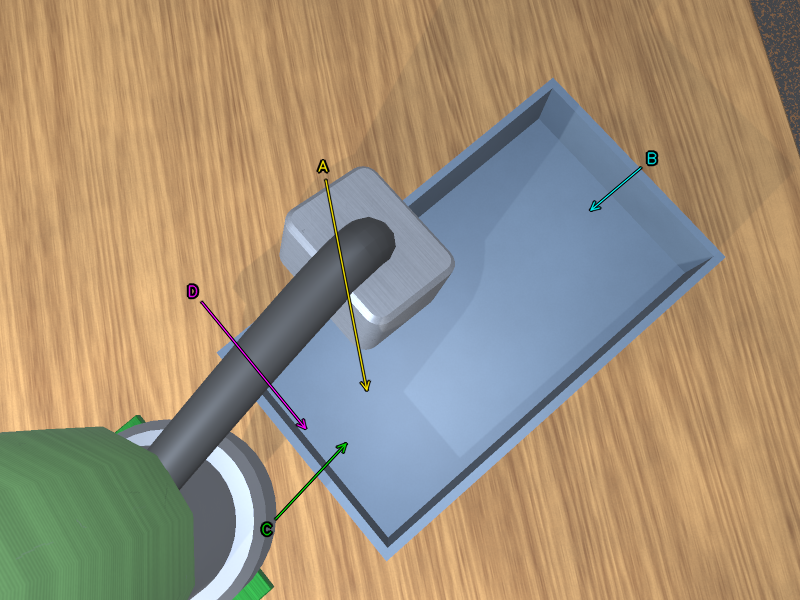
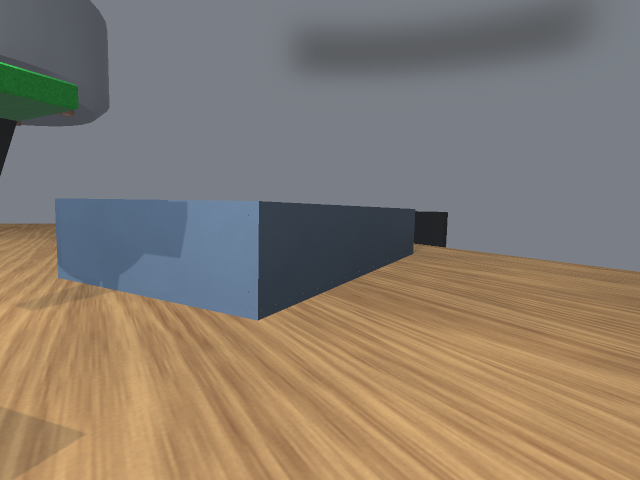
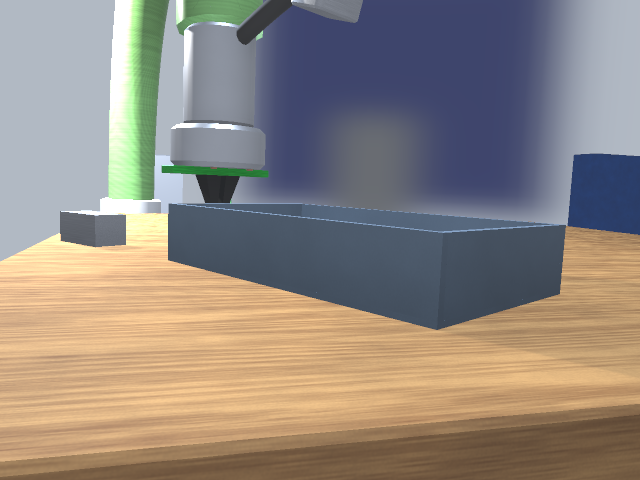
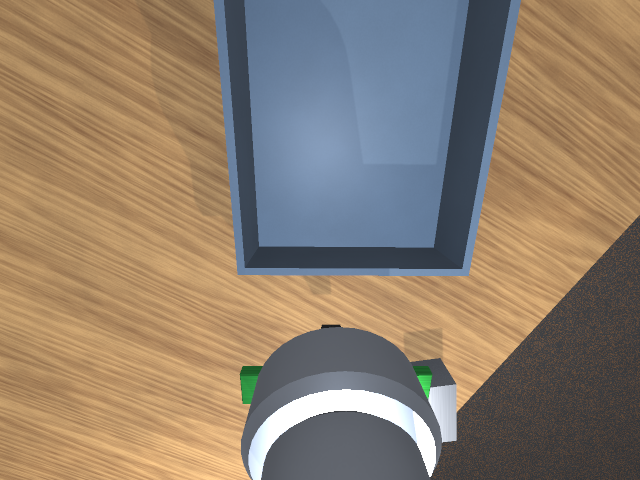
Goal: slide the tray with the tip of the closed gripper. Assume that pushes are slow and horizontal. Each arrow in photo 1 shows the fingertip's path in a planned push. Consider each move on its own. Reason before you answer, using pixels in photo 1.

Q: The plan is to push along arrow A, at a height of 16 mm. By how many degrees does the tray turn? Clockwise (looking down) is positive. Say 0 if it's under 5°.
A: Center of mass: [469, 313]
Path: [325, 180] to [366, 389]
Looking along the push, its line passes 58 mm right of the center of mass.
Pushing on the right turns it counterclockwise.
Answer: -29

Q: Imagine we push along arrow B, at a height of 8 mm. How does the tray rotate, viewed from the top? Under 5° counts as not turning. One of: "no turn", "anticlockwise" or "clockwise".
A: Center of mass: [469, 313]
Path: [640, 167] to [591, 210]
The line of the push goes through the center of mass.
That leaves almost no lever to turn it.
Answer: no turn

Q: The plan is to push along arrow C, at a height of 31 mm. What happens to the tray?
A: Center of mass: [469, 313]
Path: [275, 519] to [345, 443]
The line of the push goes through the center of mass.
That leaves almost no lever to turn it.
Answer: It slides along with almost no turn.
